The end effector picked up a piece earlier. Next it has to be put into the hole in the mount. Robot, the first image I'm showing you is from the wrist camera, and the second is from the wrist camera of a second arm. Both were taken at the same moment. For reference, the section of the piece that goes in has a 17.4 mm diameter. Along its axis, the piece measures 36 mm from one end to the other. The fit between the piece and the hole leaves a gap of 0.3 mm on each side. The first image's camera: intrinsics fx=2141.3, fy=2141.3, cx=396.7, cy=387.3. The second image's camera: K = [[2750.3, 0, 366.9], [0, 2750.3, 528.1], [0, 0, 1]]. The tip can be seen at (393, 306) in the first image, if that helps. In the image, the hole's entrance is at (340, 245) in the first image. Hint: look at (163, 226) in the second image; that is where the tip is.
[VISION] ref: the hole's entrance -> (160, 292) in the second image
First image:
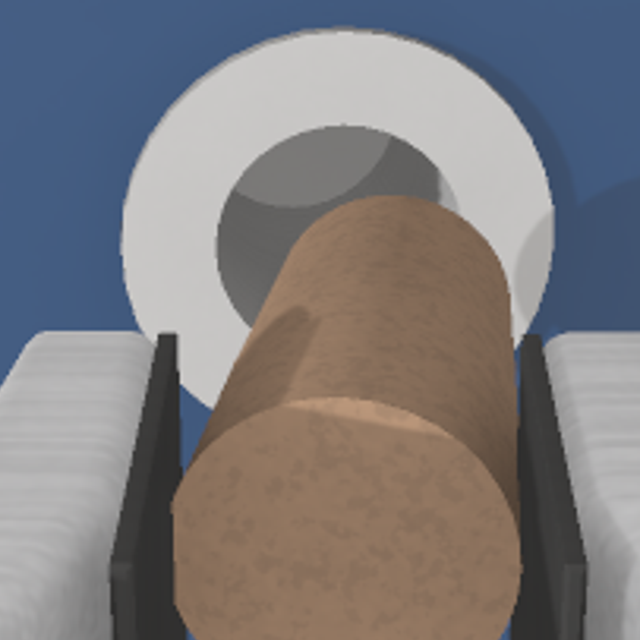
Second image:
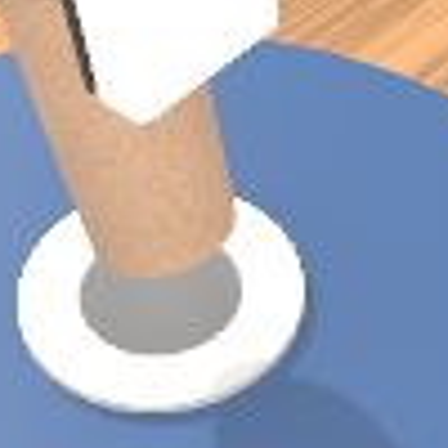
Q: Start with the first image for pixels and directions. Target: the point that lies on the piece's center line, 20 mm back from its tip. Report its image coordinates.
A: (368, 430)

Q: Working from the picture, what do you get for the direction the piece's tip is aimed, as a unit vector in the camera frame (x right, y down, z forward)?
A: [0.07, -0.40, 0.92]

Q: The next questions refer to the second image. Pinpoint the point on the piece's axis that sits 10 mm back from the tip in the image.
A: (141, 153)

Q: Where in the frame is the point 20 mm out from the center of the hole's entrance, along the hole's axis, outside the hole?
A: (143, 166)

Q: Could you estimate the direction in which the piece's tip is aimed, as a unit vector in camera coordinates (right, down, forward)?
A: [0.18, 0.68, 0.72]

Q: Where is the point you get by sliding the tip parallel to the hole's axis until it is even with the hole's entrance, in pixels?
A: (173, 302)

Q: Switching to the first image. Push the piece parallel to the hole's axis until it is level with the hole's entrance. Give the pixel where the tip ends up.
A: (370, 245)

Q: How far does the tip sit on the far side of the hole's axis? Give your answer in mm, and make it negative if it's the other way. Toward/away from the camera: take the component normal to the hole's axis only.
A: 0.8

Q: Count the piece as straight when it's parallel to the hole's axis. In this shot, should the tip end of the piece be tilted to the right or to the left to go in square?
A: It should be tilted to the left.

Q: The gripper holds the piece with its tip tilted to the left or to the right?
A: The tip is tilted to the right.

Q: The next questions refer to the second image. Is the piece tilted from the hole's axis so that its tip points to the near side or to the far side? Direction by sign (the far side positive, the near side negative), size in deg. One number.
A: -9

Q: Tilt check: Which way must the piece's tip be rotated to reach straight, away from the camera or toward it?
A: The tip must be rotated 9° away from the camera.
